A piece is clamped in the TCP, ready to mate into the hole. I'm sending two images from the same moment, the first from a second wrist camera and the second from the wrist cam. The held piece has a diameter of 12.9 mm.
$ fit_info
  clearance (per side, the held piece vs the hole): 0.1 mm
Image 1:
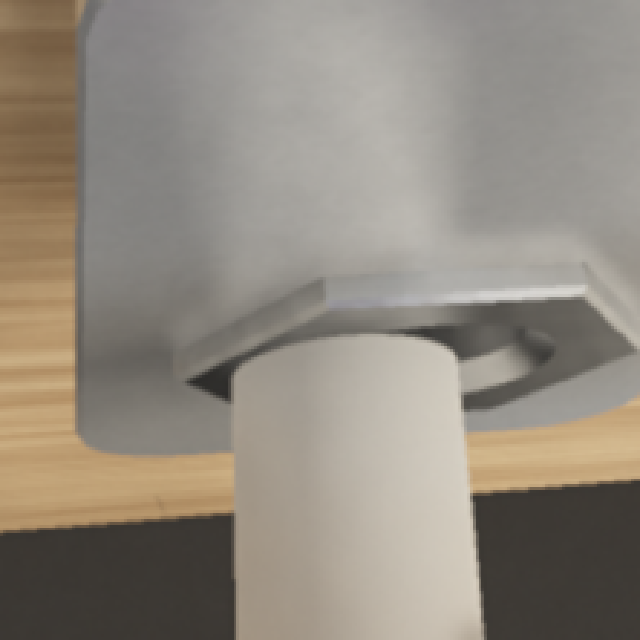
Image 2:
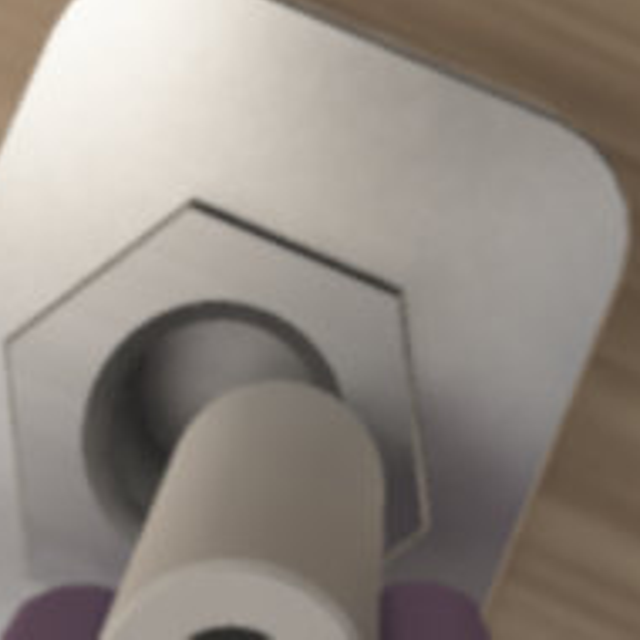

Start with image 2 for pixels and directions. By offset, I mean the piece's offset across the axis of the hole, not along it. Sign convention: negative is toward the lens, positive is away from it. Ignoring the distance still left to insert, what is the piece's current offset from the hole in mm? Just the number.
1.6
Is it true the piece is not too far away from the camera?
No
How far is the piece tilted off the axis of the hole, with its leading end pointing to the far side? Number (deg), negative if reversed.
-2.9
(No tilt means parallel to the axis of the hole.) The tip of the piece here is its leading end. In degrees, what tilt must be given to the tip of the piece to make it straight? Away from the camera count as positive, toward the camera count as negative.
+2.9°
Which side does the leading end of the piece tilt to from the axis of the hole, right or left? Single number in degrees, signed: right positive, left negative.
-1.2
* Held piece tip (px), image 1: (345, 373)
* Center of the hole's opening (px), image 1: (419, 366)
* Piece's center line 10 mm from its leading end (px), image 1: (355, 553)
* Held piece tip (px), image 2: (276, 488)
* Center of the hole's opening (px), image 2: (215, 436)
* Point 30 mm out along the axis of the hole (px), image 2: (137, 616)
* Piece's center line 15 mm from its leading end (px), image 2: (254, 589)
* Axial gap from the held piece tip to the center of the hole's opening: 0.5 mm
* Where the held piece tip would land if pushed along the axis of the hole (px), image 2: (277, 486)
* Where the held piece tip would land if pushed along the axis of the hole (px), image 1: (344, 365)
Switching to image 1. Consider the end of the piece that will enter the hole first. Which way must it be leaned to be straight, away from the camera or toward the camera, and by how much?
Toward the camera, 3.1°
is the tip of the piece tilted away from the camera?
yes
